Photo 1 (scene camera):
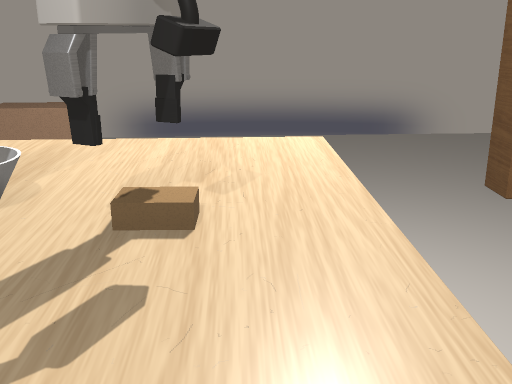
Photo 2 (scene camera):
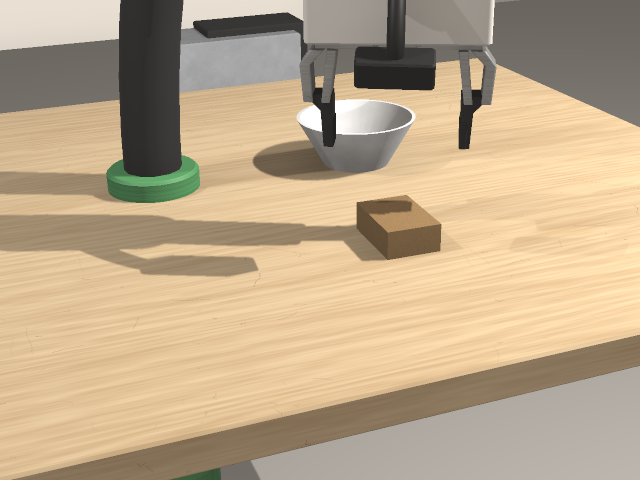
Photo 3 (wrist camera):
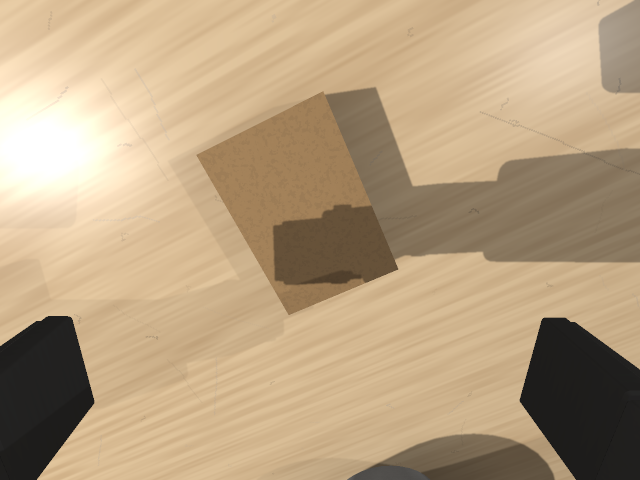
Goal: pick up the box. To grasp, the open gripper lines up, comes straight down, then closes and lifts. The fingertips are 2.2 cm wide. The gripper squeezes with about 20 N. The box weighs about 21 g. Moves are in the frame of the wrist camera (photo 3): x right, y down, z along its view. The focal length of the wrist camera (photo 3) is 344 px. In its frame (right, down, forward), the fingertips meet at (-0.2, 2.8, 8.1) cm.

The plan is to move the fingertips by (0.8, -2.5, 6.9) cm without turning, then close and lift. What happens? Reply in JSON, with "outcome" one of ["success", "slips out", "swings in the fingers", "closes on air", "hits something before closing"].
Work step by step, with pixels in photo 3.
Open fingertips: (213, 247) and (451, 249)
Their height above the table: 0.7 cm
Way in: clear.
The fingers overlap it by 1.8 cm from their tips.
Width at the pads: 5.8 cm
Once gripped, the pads press on it about 10° from head-on.
Weight: about 21 g
Center of mass: (304, 207), 2.2 cm horizontally from the middle of where it's gripped
The pads can hold that.
Answer: {"outcome": "success"}
